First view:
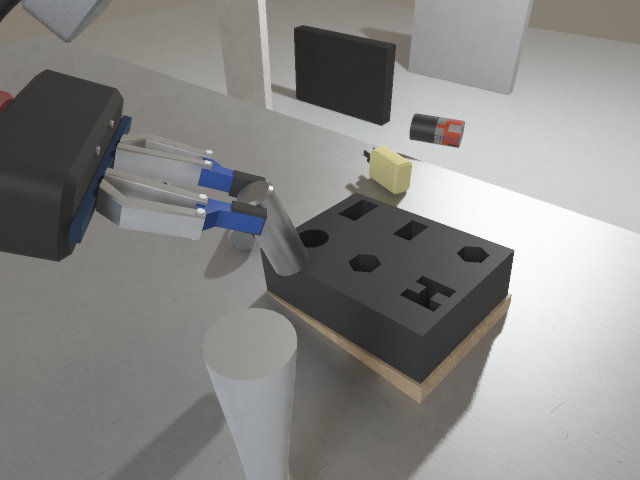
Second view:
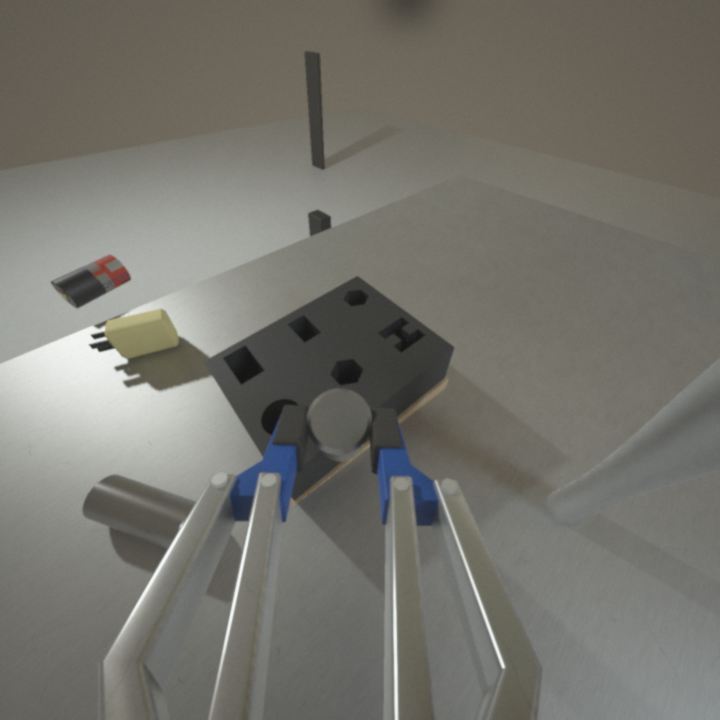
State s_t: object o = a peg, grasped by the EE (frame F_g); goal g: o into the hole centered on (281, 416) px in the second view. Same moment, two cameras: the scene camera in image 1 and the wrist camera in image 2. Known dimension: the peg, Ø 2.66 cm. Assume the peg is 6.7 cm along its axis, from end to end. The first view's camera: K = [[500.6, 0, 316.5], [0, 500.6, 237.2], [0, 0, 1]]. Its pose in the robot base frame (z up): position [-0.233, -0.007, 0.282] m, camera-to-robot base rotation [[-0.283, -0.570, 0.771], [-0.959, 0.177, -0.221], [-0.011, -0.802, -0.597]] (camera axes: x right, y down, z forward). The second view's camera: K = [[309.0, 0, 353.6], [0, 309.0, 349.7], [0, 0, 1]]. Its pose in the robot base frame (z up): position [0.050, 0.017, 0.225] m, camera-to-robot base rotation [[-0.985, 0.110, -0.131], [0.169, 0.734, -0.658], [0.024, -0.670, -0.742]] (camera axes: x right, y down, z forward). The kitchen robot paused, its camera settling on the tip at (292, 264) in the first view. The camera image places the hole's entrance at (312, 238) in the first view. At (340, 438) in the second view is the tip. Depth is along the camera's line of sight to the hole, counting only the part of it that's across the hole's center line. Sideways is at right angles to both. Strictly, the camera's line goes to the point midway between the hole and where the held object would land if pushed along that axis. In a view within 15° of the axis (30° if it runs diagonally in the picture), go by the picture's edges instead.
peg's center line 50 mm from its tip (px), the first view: (263, 212)
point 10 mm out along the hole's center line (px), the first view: (311, 227)
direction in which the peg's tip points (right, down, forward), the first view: [0.35, 0.72, 0.60]
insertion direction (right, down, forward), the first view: [0.08, 0.84, 0.54]
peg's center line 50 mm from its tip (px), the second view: (339, 425)
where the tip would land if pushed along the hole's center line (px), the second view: (341, 441)
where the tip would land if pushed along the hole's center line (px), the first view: (293, 270)

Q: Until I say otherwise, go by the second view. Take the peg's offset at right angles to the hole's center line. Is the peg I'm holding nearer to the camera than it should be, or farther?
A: It's nearer than it should be.

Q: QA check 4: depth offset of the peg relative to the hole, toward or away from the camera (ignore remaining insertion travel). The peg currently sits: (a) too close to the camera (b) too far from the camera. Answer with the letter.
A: a

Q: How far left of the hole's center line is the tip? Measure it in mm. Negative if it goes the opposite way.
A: -28.9

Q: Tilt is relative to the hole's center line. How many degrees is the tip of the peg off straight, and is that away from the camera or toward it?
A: 17°, away from the camera

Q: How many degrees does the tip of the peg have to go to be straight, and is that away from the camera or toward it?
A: 17°, toward the camera

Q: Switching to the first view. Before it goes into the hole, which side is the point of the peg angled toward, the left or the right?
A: It's angled toward the right.

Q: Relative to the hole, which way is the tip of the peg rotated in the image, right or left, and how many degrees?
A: Right, 16 degrees

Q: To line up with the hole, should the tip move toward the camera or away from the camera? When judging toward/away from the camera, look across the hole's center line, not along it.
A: away

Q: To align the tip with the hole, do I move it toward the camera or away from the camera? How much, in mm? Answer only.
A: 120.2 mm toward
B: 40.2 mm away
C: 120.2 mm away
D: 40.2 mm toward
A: B
